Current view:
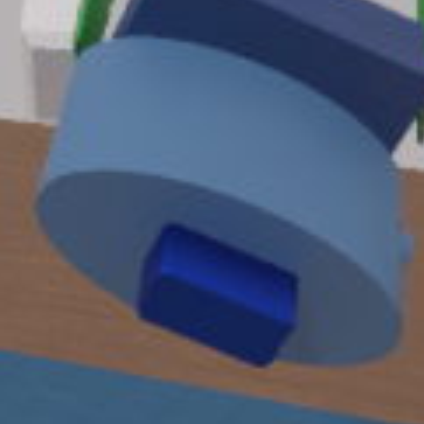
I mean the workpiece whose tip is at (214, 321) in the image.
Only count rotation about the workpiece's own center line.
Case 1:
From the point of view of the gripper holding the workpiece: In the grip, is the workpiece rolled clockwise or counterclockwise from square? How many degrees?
counterclockwise, 24°
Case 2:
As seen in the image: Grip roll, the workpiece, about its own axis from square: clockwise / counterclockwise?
clockwise
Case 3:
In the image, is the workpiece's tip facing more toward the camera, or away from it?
toward
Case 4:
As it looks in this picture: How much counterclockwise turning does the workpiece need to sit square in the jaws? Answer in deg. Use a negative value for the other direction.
24
